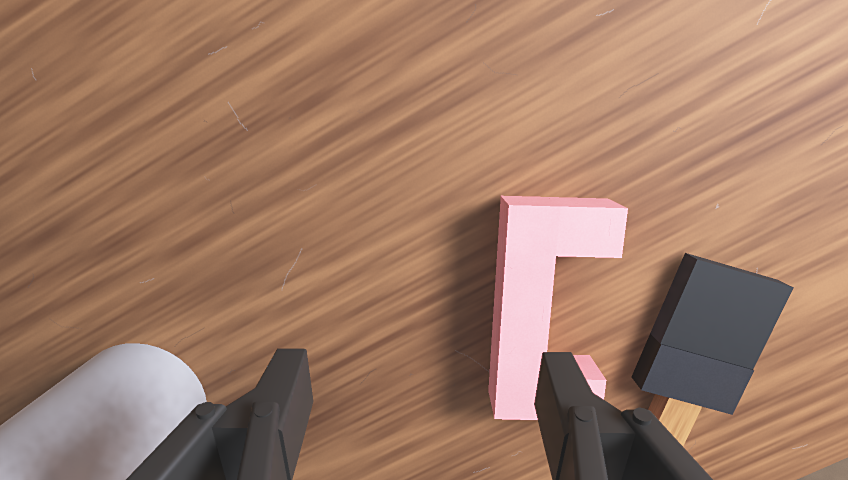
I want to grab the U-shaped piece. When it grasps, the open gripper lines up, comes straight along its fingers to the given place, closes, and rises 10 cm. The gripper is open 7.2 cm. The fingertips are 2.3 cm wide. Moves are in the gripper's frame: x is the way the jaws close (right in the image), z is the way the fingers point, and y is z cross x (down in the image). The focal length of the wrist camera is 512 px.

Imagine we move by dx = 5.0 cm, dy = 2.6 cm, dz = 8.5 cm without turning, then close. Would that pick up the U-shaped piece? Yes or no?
Yes

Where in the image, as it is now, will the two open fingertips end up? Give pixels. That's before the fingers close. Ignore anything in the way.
(453, 291) and (601, 293)

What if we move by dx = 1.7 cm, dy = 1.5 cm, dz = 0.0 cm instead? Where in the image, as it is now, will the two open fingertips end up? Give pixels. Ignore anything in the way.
(365, 411) and (583, 414)

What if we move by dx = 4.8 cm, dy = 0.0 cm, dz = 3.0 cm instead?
(456, 320) and (653, 322)

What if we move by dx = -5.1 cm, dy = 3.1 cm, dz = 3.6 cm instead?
(209, 367) and (386, 370)

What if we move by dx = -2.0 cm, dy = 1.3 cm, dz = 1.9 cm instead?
(270, 365) and (469, 368)

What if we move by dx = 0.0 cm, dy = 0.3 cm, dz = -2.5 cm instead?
(292, 448) and (553, 451)

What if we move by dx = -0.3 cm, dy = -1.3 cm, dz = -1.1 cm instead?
(286, 368) and (538, 371)

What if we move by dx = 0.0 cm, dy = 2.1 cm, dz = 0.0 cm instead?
(316, 423) and (530, 426)

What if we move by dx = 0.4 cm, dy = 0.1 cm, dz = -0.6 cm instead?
(319, 393) and (553, 397)
